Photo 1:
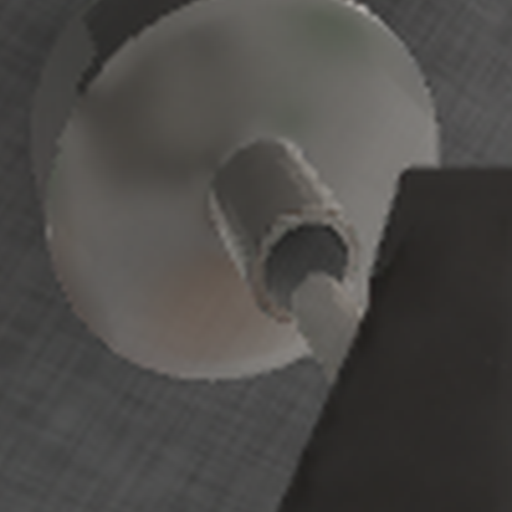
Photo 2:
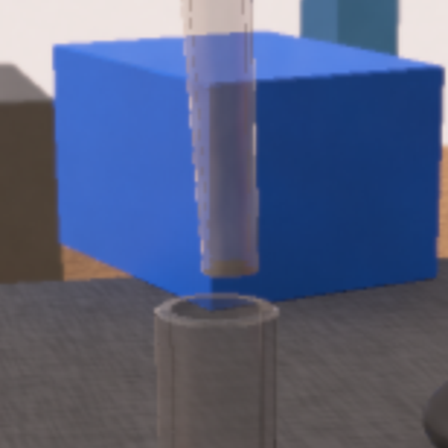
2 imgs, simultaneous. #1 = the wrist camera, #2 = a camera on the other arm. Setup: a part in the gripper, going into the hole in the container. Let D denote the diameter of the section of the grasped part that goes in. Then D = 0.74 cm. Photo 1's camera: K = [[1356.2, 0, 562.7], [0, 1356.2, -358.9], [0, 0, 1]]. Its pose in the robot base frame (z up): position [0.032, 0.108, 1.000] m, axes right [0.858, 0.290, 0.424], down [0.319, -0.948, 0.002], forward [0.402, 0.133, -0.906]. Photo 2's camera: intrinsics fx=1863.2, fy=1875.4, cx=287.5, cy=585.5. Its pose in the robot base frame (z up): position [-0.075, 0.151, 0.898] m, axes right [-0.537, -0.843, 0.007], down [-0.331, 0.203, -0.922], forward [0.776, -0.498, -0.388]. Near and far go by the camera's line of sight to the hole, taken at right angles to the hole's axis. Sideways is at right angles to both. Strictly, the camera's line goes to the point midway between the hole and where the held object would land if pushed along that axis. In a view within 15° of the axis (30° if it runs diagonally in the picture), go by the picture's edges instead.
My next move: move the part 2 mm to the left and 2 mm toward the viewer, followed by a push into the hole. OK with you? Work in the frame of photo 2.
Not yet. Swing the part's back end 3° to the right and 2° toward the viewer, pivoting on its tip. Then make that move, and guide it straight in.
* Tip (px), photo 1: (314,300)
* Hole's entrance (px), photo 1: (306,266)
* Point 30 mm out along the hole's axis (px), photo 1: (387,401)
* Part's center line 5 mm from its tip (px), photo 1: (329,320)
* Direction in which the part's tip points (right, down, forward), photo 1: [-0.48, 0.00, 0.88]
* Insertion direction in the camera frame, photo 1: [-0.42, 0.00, 0.91]
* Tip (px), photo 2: (230,271)
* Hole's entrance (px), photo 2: (216,308)
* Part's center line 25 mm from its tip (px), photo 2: (217,23)
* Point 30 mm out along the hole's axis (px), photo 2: (214,10)
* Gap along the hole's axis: 3 mm
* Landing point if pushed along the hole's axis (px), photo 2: (230,303)
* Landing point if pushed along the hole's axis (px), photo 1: (306,287)
